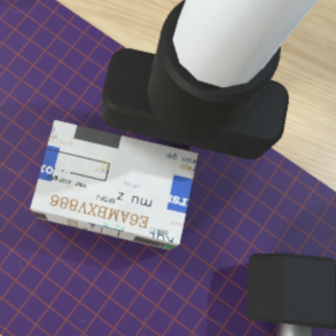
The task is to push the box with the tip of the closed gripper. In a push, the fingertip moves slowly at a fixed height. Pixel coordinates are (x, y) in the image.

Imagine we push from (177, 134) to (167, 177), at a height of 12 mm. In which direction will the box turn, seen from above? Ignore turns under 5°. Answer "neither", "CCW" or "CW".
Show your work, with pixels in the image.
In the image, it goes mostly down.
The center of mass is at (114, 187).
The push's line passes right of the center of mass.
Pushing down, right of the center of mass, turns it clockwise.
Answer: CW
